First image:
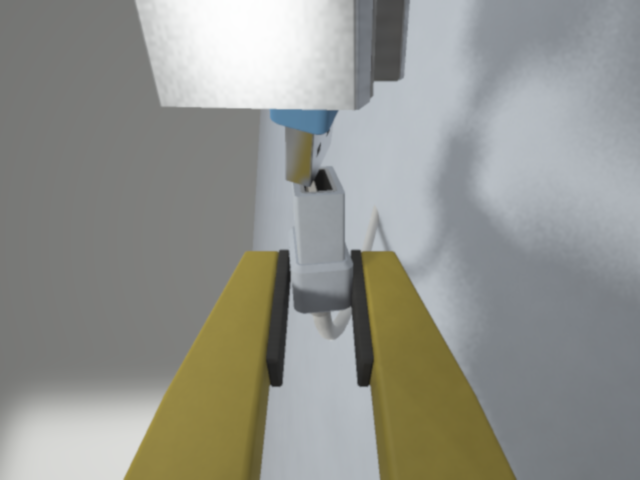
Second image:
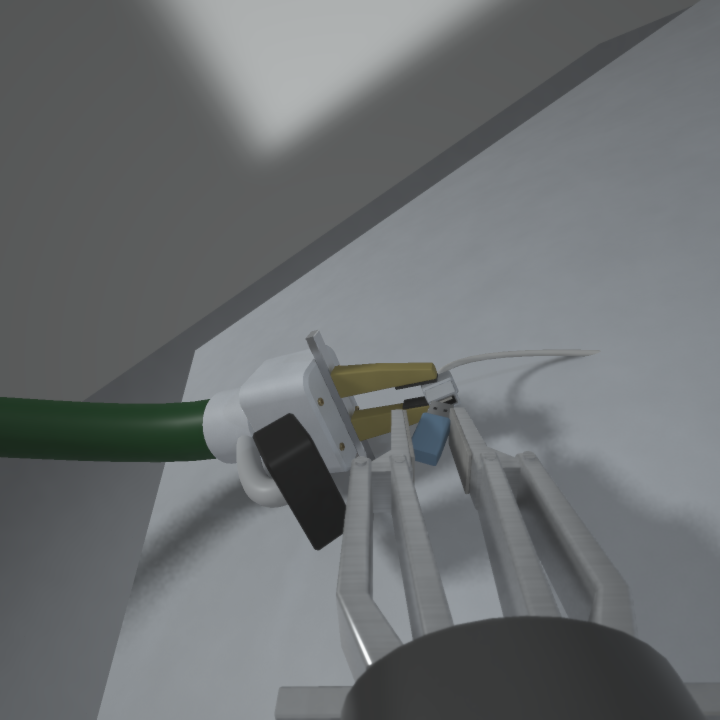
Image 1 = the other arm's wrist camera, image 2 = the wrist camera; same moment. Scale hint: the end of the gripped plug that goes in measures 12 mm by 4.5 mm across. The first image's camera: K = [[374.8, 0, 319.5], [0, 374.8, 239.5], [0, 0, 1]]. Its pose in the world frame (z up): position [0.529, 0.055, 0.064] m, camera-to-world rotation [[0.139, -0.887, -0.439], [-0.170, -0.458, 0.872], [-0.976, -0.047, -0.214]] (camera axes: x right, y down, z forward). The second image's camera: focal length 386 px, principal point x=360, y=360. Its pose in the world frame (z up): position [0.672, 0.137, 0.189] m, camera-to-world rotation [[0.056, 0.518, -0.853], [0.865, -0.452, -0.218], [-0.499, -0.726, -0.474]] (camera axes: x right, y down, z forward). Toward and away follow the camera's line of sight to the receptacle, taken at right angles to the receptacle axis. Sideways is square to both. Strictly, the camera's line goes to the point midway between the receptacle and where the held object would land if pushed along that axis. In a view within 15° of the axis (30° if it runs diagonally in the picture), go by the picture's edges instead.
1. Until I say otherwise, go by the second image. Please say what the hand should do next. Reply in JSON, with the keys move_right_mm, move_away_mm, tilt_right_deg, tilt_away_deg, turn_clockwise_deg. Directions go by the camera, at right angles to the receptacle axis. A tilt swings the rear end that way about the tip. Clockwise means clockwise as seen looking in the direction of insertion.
{"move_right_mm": 1.2, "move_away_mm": 1.0, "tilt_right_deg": 27, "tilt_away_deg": -5, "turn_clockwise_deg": -24}

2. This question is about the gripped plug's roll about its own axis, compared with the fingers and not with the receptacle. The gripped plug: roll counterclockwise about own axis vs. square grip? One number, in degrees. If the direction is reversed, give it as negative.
3
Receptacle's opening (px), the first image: x=315, y=179
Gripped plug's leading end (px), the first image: x=309, y=161
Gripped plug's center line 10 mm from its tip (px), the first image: x=312, y=113
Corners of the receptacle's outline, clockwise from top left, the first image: x=300, y=170, x=324, y=169, x=333, y=190, x=305, y=192
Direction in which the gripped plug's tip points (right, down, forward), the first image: [-0.07, 0.57, 0.82]
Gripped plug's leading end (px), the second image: x=443, y=405
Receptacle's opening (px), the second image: x=444, y=402
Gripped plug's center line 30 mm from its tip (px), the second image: x=426, y=446
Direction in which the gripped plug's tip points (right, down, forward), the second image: [0.42, -0.56, 0.71]
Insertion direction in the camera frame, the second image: [0.03, -0.39, 0.92]
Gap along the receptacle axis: 3.8 mm
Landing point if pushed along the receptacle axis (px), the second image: x=441, y=402
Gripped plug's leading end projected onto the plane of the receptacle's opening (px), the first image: x=310, y=182

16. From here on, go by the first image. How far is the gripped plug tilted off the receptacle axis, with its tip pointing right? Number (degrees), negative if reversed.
-4

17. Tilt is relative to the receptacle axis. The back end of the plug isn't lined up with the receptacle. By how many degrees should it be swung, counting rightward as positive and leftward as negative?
-4°
